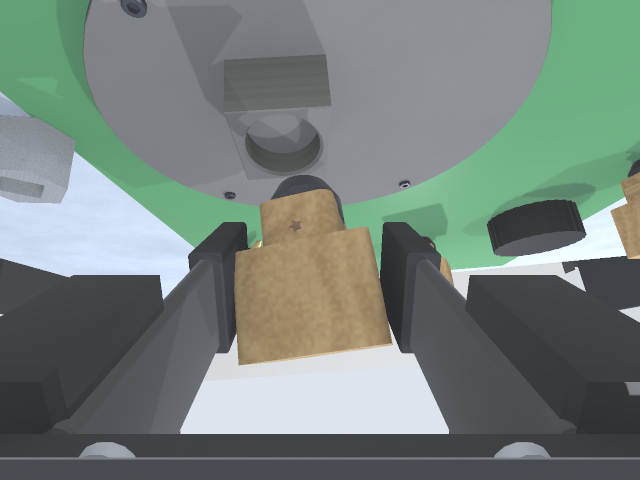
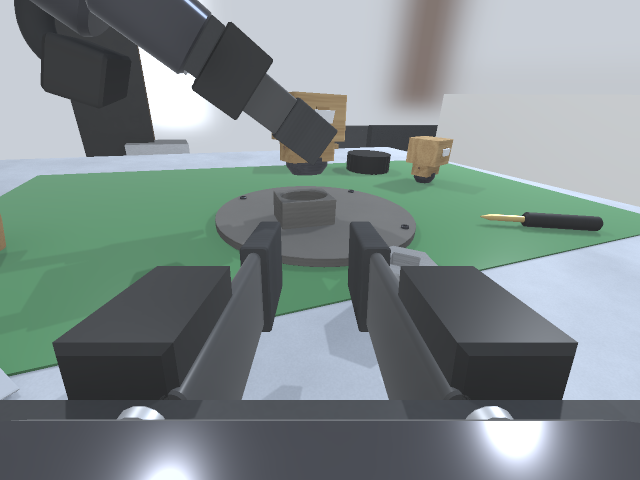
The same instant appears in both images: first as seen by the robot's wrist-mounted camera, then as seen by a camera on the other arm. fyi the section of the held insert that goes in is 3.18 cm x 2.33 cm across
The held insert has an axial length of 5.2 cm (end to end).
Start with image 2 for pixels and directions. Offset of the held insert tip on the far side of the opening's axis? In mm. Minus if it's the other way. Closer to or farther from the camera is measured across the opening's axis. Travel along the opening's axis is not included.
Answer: 7
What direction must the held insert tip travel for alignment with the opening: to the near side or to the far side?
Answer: near side
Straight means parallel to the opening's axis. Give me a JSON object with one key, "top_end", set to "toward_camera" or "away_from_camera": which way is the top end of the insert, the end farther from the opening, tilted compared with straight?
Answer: {"top_end": "away_from_camera"}
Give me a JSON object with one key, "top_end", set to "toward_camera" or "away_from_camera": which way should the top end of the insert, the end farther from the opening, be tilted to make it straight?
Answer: {"top_end": "toward_camera"}
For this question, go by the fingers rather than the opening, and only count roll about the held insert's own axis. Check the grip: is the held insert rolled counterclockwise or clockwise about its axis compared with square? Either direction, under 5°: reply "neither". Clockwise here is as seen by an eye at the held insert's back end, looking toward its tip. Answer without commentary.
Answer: counterclockwise
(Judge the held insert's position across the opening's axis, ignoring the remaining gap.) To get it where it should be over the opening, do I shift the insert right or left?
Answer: left
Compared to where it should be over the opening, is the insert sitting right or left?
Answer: right
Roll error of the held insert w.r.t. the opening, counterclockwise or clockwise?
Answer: counterclockwise
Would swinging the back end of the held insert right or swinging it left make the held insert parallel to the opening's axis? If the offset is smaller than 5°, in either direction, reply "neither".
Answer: neither
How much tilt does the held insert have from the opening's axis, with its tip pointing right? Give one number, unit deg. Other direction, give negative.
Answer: 1
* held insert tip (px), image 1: [303, 191]
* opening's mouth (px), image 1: [283, 149]
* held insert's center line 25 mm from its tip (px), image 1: [313, 263]
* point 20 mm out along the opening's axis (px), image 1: [286, 203]
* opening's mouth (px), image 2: [303, 194]
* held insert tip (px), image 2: [307, 173]
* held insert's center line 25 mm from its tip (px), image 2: [307, 137]
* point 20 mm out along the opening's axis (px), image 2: [304, 167]
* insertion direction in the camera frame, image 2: [-0.04, 0.91, 0.42]
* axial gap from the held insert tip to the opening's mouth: 14 mm
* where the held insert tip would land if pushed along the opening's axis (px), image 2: [306, 192]
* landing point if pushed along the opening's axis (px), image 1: [301, 154]
